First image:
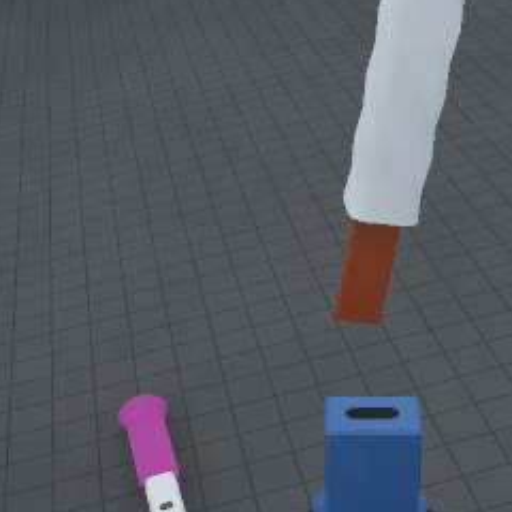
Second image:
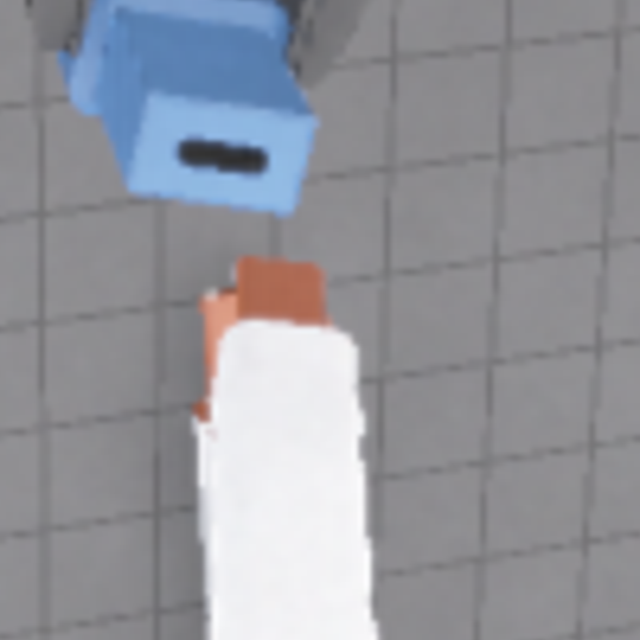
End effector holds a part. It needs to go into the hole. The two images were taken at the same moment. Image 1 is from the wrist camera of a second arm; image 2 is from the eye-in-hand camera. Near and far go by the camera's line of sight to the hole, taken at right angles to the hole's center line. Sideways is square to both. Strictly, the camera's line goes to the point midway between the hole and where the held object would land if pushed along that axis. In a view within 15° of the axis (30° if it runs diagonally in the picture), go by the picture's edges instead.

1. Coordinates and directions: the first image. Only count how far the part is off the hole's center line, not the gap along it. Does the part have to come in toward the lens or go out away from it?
in

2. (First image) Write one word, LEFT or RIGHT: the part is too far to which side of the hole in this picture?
LEFT
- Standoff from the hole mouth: 11.8 mm

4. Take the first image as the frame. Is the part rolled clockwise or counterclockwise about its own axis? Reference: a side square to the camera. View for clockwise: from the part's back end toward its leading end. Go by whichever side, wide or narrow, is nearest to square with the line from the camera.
Counterclockwise
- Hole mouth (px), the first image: (372, 413)
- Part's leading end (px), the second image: (280, 269)

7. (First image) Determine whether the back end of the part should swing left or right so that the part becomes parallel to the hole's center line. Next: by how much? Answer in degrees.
9.6° left
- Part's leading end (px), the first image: (356, 319)
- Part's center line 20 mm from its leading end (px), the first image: (390, 158)
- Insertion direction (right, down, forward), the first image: [0.01, 0.89, 0.46]
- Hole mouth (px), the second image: (222, 156)
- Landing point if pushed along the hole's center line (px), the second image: (243, 187)
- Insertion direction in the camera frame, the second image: [-0.14, -0.36, 0.92]

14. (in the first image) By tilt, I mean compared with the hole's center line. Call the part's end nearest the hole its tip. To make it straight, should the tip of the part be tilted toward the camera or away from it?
The tip should be tilted 4.0° away from the camera.

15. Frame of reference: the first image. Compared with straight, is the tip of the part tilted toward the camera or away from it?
The tip is tilted 4.0° toward the camera.
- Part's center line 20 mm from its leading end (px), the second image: (285, 438)
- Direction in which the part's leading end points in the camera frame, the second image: [0.04, -0.38, 0.92]
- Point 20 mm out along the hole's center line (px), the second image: (284, 297)
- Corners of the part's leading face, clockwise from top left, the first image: (333, 314), (378, 318), (380, 324), (334, 320)
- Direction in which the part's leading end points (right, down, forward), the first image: [-0.16, 0.90, 0.40]
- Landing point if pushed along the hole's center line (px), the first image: (356, 403)
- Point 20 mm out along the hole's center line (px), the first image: (375, 266)

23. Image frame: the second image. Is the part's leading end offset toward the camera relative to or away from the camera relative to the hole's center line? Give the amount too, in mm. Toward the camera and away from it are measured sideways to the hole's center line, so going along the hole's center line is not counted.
2.6 mm away

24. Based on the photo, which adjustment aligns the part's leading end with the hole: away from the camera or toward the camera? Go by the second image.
Toward

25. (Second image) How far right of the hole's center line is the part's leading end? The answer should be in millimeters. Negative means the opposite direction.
0.4
